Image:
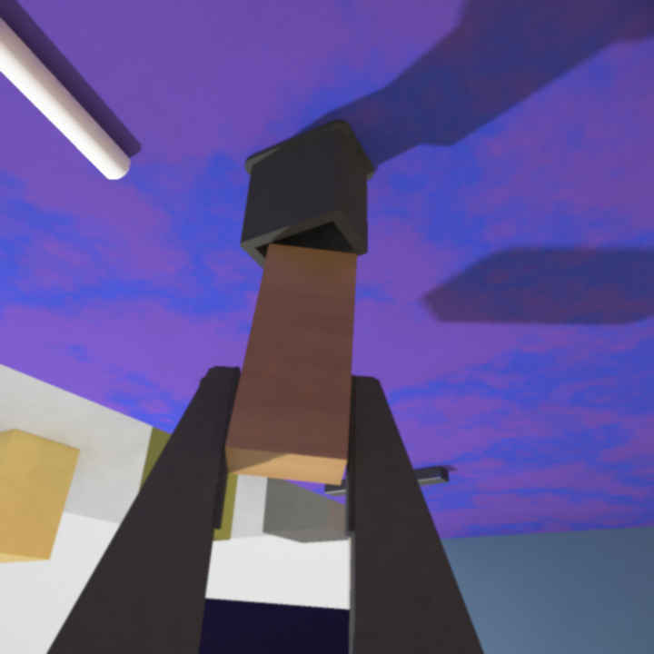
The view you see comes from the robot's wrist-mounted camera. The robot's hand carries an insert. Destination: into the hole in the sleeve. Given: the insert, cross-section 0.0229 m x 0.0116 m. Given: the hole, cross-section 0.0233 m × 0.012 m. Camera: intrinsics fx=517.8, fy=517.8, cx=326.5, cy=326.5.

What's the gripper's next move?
Tilt the insert's back end 3 deg to the right and 9 deg further from the camera, pivoting on its tip. Twist it 33 deg anticlockwise, as seen from its back end. Shift the insert 2 mm to the left and 4 mm nearer to the camera. Then slide it straight in.
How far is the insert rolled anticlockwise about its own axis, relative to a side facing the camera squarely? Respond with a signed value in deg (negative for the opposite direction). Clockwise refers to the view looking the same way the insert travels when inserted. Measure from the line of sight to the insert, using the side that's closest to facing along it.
1
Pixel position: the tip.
[311, 265]
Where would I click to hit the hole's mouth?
[303, 248]
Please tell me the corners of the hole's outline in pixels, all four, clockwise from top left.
[254, 247], [332, 220], [353, 249], [278, 272]
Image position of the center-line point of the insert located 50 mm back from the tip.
[289, 433]
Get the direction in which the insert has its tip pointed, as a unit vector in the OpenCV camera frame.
[0.07, -0.76, 0.64]
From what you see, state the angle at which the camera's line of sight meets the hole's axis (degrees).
51 deg
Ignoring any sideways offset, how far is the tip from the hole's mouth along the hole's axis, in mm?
3 mm
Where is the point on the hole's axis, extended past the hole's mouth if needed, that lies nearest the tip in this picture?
[303, 256]
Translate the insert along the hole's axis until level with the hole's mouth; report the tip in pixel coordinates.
[312, 257]
